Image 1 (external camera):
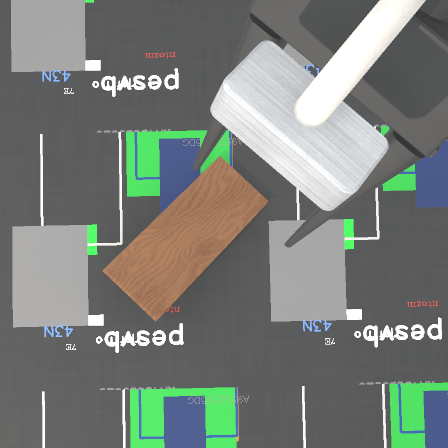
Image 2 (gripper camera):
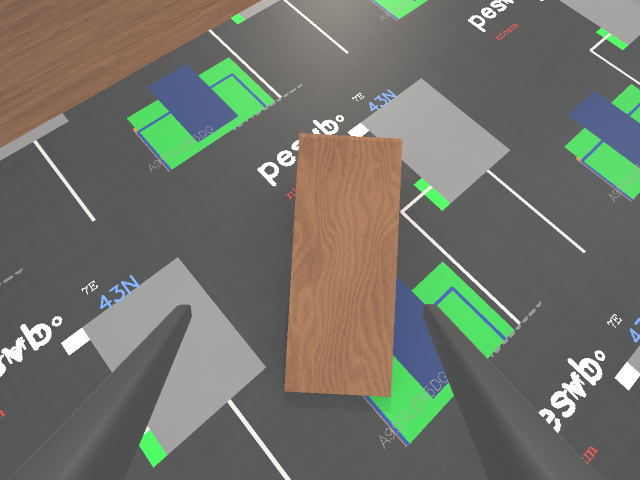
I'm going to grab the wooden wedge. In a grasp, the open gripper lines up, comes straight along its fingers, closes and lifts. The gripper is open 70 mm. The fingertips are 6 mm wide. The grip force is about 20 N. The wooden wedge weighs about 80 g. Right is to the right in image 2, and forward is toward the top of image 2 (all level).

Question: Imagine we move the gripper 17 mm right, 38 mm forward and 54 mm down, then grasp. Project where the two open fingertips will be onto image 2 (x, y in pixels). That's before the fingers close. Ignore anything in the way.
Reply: [269, 254] and [419, 254]

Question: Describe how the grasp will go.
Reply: The fingers miss it, and close on air.

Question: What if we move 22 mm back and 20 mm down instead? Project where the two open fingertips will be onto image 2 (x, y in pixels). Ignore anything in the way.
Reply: [200, 389] and [413, 388]

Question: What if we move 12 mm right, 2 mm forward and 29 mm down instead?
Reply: [247, 322] and [433, 321]

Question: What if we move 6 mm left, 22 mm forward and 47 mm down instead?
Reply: [214, 283] and [376, 283]
